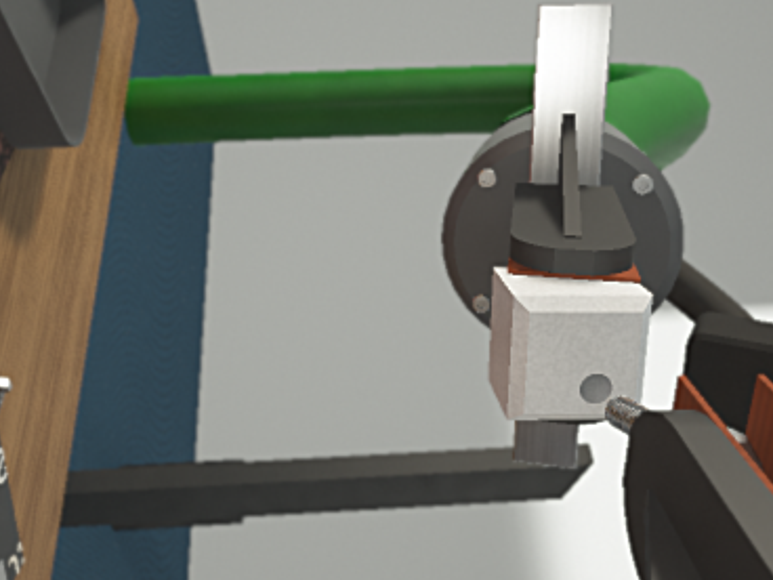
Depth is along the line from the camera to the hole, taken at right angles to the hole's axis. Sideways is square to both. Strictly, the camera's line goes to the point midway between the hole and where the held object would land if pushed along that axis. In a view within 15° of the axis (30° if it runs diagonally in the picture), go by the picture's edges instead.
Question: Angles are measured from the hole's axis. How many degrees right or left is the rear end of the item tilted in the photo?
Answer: 11° right.
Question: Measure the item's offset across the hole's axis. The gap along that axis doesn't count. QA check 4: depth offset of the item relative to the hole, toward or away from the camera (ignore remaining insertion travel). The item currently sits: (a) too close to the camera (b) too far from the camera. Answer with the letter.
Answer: a
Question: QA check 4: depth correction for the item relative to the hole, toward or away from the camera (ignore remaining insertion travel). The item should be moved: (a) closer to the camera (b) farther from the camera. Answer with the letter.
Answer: b
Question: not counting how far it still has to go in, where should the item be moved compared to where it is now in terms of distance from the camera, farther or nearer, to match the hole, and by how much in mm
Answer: farther, 0.9 mm
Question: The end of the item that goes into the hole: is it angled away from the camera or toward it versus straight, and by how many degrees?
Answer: Away from the camera, 8°
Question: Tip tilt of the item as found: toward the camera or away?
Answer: As found, the tip is tilted 8° away from the camera.
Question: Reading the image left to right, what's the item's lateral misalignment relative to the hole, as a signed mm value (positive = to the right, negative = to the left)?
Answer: +0.7 mm
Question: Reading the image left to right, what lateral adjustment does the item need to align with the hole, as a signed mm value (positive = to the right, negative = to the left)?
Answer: -0.7 mm
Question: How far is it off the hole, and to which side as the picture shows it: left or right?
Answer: 0.7 mm to the right
